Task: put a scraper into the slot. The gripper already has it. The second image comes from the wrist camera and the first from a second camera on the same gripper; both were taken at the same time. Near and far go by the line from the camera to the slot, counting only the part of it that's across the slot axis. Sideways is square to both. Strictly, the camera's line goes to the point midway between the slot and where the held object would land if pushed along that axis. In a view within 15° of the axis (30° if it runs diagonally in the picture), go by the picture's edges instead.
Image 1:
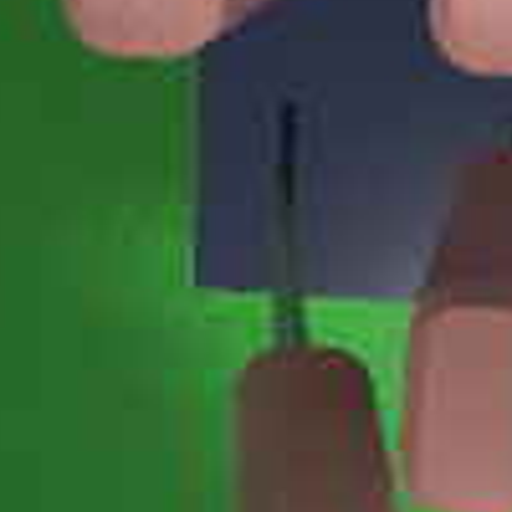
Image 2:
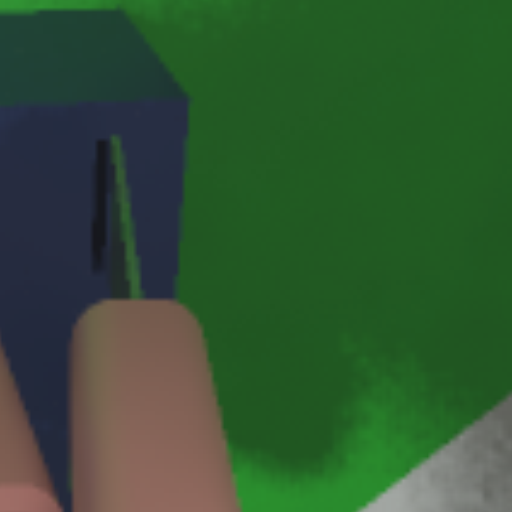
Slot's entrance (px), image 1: (286, 179)
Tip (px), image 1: (278, 237)
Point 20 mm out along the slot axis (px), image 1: (265, 207)
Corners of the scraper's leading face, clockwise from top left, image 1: (277, 173), (281, 173), (279, 299), (274, 299)
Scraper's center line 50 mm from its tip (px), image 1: (293, 367)
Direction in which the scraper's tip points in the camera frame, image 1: [0.00, -0.48, 0.88]
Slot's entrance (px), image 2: (100, 207)
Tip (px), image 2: (112, 196)
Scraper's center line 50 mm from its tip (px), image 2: (126, 318)
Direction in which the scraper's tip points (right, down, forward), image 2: [0.00, -0.48, 0.88]
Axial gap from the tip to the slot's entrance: 10.7 mm
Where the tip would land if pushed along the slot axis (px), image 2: (97, 170)
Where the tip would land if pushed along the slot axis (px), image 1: (289, 221)

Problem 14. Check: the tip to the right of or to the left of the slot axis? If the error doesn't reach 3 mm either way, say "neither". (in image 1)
neither

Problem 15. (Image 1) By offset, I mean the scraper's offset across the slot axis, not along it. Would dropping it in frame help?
No

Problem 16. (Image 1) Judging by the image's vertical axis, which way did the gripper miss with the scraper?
Down

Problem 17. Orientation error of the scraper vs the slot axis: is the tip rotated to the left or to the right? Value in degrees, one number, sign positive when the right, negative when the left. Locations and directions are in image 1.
-10

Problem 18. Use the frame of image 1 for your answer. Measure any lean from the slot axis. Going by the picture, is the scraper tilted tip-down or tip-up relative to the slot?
tip-up

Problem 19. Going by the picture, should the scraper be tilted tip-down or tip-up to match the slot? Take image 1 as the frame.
tip-down

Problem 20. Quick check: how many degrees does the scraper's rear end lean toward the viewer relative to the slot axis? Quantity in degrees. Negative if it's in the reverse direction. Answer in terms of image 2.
+9

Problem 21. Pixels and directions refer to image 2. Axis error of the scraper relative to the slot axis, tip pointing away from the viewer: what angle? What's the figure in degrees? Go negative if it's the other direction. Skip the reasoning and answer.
+9
